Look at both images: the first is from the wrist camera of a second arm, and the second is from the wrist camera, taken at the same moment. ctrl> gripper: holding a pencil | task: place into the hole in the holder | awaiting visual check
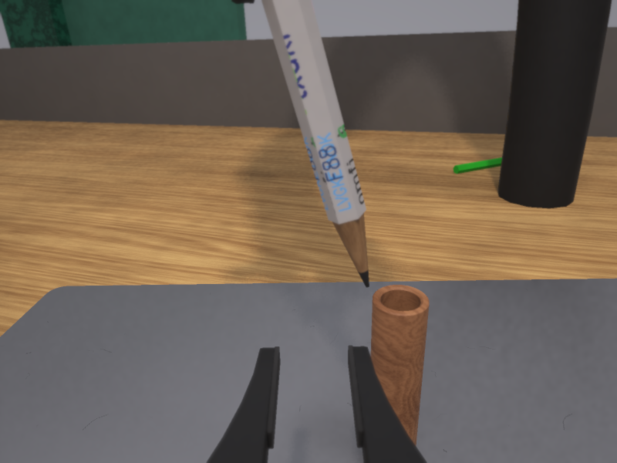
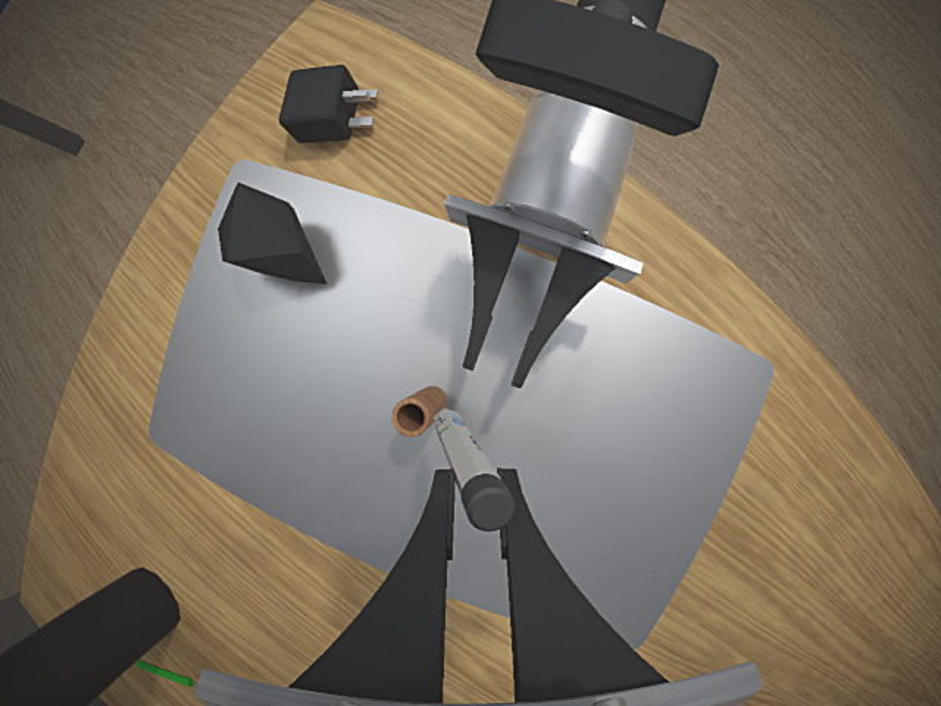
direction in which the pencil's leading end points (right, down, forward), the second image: [-0.17, -0.10, 0.98]
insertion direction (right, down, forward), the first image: [0.03, 0.91, 0.41]
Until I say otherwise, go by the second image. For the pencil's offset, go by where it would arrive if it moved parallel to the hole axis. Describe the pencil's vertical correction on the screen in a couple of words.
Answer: Move it down
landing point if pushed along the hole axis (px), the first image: (366, 320)
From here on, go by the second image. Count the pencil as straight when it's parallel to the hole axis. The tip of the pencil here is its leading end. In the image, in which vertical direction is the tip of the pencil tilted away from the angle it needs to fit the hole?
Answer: Up
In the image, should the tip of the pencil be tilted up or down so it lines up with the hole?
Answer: down
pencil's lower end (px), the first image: (367, 286)
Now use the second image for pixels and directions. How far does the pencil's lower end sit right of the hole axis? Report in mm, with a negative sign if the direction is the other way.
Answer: +15.7
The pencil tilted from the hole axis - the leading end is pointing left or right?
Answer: left
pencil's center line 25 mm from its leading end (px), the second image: (447, 422)
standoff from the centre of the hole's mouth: 12.1 mm
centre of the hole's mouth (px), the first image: (400, 298)
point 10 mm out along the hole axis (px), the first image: (402, 272)
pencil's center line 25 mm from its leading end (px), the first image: (346, 211)
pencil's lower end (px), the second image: (440, 408)
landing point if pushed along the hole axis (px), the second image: (443, 404)
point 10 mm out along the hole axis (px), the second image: (405, 421)
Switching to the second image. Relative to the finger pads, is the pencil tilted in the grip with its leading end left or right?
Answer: left
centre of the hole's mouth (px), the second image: (410, 417)
